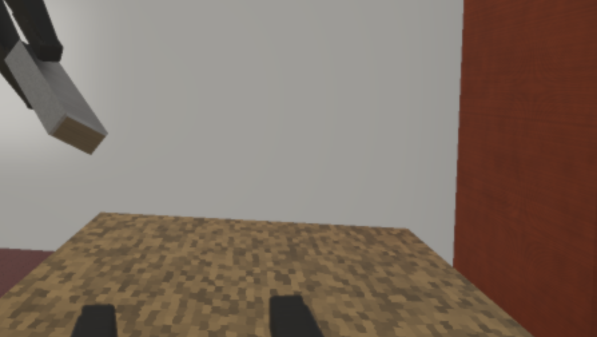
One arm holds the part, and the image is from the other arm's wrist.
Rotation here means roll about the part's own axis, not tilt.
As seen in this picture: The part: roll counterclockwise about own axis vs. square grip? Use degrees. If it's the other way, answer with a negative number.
-25.4

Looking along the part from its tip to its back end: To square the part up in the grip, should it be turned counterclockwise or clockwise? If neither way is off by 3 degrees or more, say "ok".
counterclockwise

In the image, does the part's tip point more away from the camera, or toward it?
toward

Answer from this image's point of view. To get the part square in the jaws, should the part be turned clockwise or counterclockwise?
counterclockwise
